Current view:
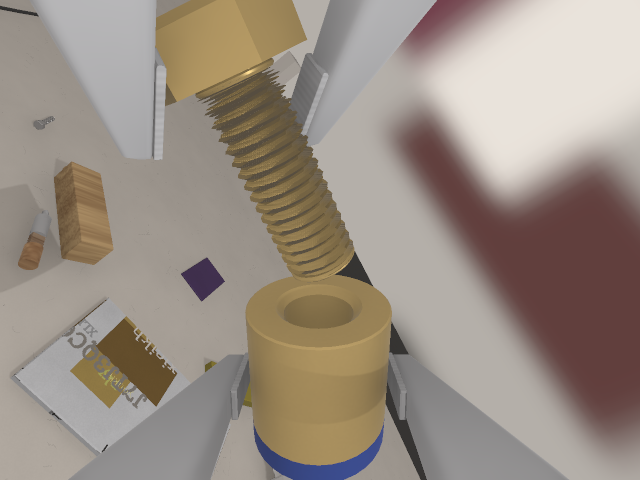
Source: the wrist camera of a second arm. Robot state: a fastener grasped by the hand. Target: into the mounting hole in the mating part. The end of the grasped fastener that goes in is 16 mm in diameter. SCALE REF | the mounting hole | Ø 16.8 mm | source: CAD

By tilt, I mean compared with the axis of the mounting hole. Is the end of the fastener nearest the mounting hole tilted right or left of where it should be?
right
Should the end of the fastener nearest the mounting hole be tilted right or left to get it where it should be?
left
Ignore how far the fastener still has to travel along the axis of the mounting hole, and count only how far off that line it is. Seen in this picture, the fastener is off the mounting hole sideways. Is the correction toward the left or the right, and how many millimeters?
Toward the left, 1.1 mm
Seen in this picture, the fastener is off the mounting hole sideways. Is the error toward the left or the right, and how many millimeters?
Toward the right, 1.1 mm
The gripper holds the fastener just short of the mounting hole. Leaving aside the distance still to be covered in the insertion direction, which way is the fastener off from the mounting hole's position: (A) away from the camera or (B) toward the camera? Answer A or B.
B
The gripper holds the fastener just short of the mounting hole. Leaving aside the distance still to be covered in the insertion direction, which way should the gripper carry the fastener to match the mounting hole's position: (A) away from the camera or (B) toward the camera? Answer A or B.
A
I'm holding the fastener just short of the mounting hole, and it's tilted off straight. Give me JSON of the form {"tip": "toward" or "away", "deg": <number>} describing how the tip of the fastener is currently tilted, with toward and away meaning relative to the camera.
{"tip": "away", "deg": 9}
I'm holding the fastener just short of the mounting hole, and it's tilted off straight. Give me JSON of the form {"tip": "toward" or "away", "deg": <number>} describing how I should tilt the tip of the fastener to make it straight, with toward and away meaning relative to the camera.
{"tip": "toward", "deg": 9}
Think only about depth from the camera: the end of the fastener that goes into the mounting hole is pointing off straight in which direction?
Away from the camera
